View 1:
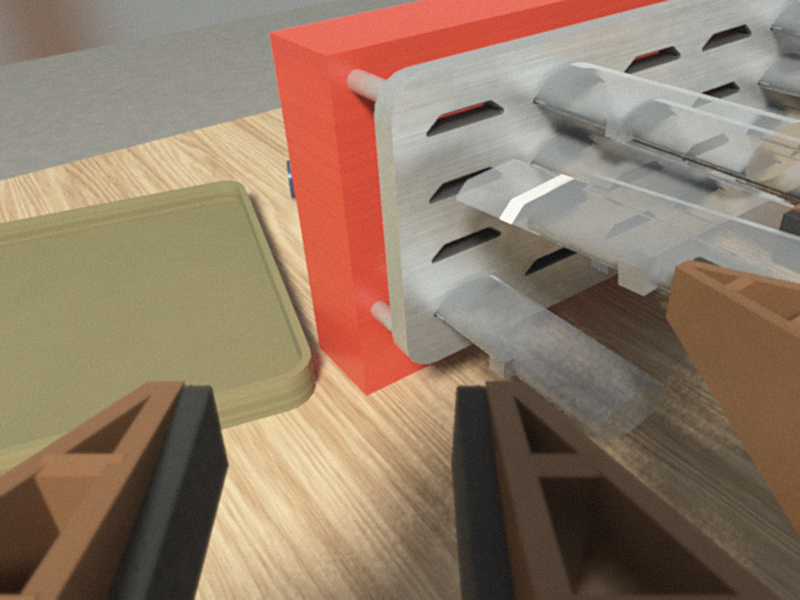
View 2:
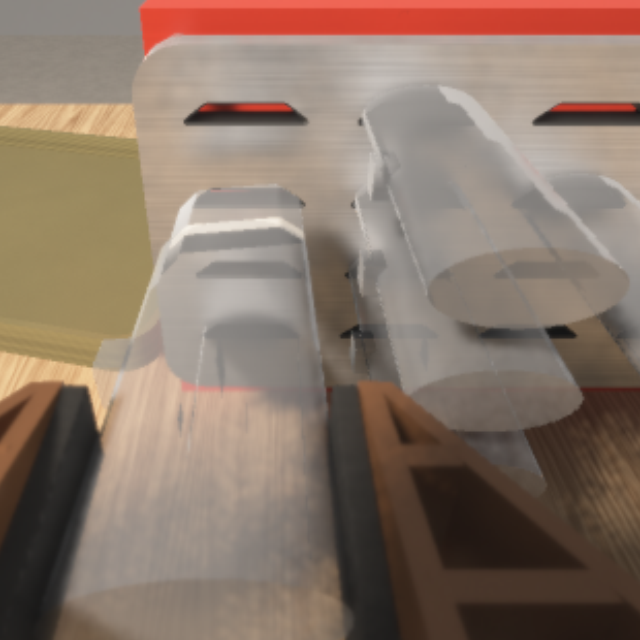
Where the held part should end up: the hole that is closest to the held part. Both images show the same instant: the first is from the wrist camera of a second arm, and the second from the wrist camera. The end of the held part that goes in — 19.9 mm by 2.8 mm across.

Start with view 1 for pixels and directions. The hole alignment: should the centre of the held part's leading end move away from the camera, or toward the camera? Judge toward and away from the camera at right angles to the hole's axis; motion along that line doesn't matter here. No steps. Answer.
Away
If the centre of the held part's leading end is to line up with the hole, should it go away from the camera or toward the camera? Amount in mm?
Away, 4.0 mm
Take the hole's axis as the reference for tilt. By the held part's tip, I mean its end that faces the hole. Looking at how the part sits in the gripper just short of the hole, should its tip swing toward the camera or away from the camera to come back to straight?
Its tip should swing 3° toward the camera.
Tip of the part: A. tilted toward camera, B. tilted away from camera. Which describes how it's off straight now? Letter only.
B
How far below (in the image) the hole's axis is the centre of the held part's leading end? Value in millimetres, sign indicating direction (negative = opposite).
-3.6
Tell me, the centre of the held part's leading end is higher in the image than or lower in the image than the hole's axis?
Higher
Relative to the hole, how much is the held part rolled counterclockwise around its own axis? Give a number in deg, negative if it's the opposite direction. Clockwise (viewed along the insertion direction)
5
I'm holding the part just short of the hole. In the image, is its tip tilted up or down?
Down
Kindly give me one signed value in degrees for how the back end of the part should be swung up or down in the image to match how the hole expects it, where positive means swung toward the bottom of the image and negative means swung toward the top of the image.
+4°
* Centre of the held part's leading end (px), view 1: (490, 175)
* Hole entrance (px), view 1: (466, 182)
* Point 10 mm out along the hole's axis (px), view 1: (495, 197)
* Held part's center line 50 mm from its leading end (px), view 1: (694, 250)
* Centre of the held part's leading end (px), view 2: (238, 194)
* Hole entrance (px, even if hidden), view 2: (247, 198)
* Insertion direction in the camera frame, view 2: [0.00, -0.59, 0.81]
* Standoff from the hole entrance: 9.5 mm
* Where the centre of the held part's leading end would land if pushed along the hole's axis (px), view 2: (240, 171)
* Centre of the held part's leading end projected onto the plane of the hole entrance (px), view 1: (462, 162)
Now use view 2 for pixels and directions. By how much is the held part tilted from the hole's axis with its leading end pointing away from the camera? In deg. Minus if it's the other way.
5
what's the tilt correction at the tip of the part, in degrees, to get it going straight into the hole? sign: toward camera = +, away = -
+5°
